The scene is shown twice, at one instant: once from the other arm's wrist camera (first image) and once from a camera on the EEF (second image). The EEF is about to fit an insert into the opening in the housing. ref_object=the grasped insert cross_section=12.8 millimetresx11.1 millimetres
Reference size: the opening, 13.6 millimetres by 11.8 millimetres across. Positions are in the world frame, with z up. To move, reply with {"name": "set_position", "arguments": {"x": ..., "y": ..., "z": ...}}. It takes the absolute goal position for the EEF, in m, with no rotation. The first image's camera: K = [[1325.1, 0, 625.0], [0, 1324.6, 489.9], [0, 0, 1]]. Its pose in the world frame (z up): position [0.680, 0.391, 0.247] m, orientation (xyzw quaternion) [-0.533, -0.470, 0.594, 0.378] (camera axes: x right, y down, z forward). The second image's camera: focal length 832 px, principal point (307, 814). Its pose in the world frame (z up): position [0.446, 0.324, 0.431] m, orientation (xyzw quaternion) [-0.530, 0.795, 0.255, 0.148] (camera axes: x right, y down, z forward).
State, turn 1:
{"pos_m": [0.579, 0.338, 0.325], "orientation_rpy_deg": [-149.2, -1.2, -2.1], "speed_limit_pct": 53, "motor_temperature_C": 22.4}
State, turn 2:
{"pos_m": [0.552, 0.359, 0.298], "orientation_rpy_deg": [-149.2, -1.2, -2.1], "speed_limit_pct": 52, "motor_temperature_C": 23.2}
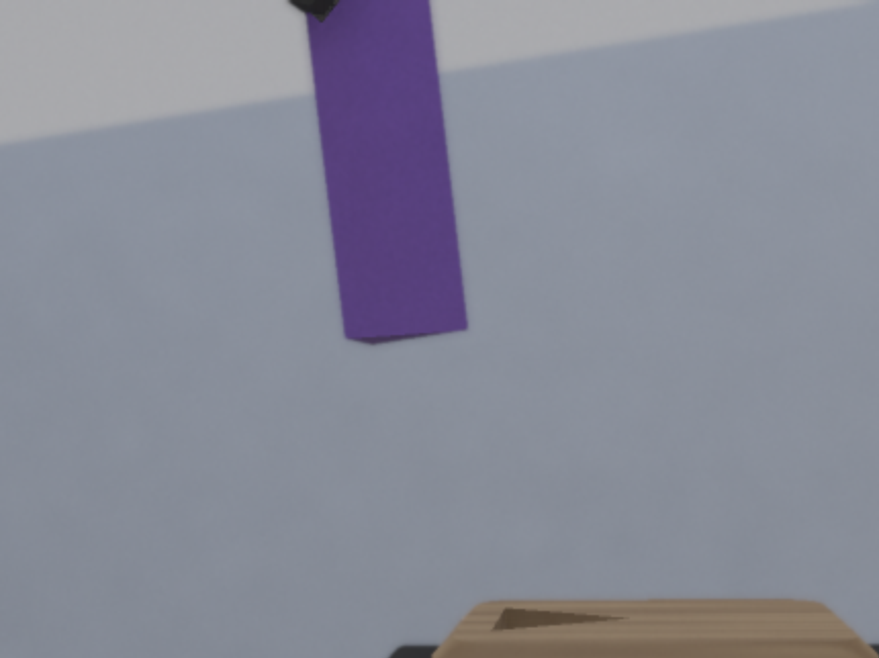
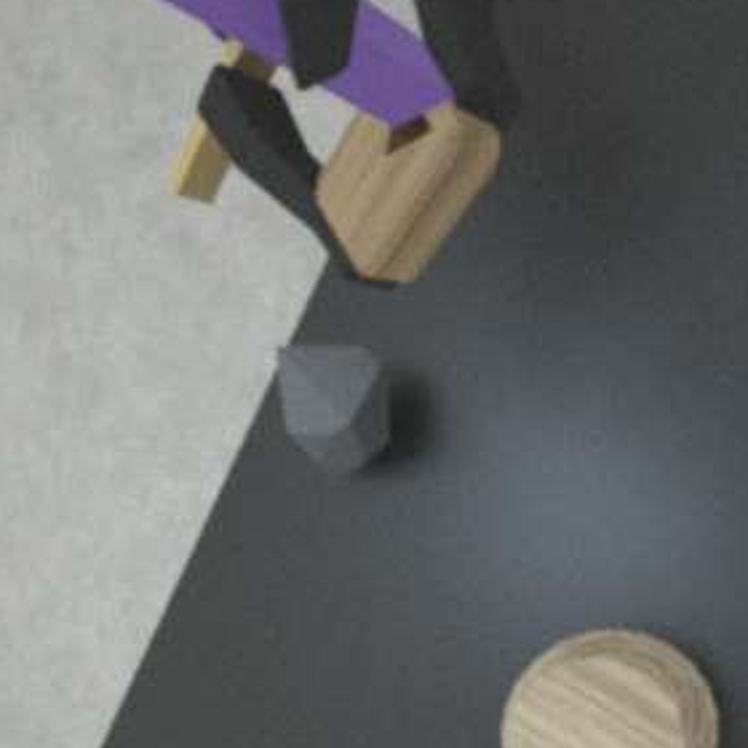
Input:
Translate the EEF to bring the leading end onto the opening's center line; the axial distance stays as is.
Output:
{"name": "set_position", "arguments": {"x": 0.568, "y": 0.377, "z": 0.293}}

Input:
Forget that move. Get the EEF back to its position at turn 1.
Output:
{"name": "set_position", "arguments": {"x": 0.579, "y": 0.338, "z": 0.325}}
